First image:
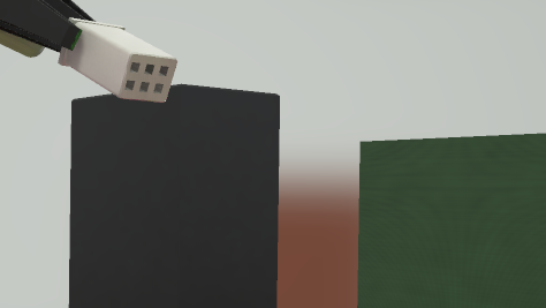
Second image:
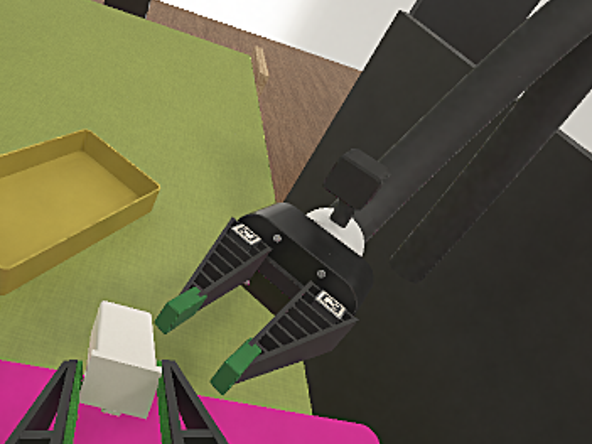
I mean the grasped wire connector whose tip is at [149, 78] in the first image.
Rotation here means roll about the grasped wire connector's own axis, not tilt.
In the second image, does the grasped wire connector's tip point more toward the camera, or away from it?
Away
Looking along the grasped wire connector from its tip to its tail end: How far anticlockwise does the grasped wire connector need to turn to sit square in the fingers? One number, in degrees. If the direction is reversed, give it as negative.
-16
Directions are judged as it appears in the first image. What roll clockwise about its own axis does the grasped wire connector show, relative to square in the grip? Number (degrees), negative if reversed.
-16
